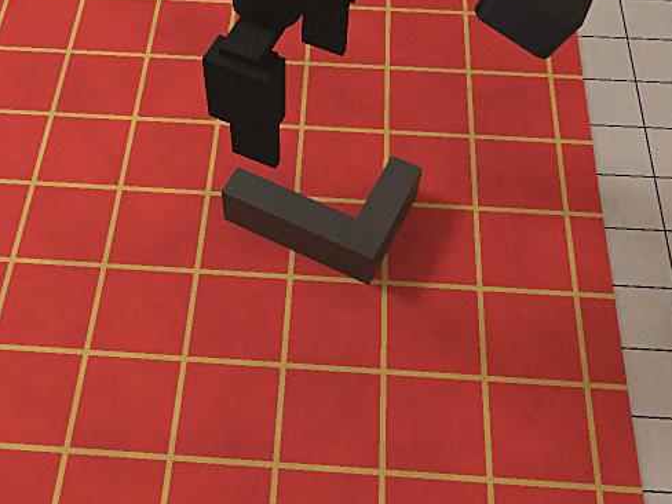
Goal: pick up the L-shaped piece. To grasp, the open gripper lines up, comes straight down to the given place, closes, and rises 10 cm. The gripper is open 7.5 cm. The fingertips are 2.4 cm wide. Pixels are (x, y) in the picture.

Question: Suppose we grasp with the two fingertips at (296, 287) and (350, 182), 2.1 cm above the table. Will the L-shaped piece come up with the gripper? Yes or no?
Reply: Yes
